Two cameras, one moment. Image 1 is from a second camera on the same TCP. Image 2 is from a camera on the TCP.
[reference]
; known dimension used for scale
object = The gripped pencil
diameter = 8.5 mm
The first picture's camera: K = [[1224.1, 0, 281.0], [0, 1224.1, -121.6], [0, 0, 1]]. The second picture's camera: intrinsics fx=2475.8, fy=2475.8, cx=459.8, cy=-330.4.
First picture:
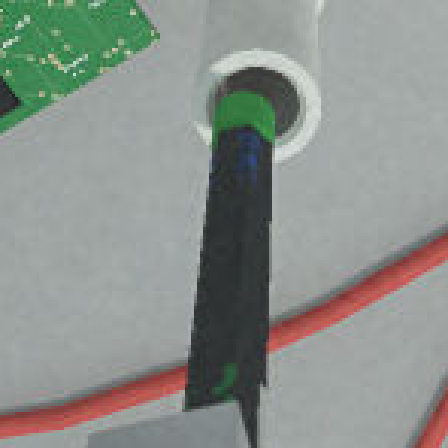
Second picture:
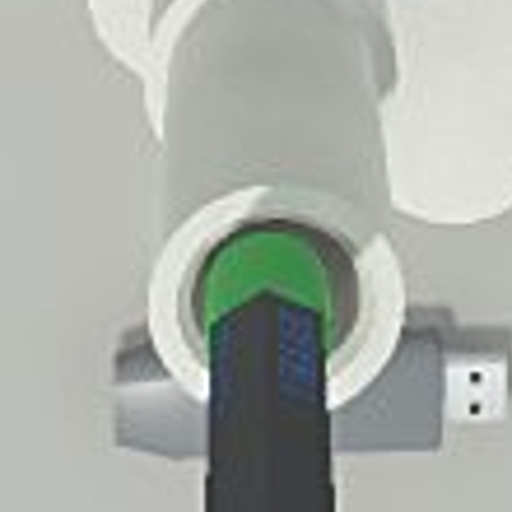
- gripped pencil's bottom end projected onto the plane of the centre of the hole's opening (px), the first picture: (244, 114)
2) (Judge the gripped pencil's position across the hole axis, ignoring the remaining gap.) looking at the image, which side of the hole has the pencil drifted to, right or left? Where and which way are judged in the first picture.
left
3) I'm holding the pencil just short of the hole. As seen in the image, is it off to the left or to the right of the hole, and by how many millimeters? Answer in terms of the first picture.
To the left, 2 mm
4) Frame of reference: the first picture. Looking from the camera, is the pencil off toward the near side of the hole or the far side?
Far side
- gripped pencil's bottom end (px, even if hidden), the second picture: (267, 282)
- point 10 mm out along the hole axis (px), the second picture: (278, 375)
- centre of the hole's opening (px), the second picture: (276, 304)
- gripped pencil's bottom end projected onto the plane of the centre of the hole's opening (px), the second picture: (267, 281)
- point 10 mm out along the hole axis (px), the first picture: (254, 146)
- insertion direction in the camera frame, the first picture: [0.01, -0.32, 0.95]
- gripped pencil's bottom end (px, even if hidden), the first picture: (244, 114)
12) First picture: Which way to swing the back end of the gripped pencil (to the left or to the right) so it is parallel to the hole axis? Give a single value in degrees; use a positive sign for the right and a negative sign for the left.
0
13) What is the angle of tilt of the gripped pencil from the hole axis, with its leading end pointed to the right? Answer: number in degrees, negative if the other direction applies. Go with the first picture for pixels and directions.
0
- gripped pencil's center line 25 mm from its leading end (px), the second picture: (271, 472)
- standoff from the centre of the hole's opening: 0 mm
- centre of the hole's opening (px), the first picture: (256, 108)
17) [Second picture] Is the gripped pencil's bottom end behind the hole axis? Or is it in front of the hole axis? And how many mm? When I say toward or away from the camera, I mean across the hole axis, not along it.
in front, 2 mm
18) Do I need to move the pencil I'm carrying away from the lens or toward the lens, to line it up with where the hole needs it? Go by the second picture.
I need to move it away from the lens.
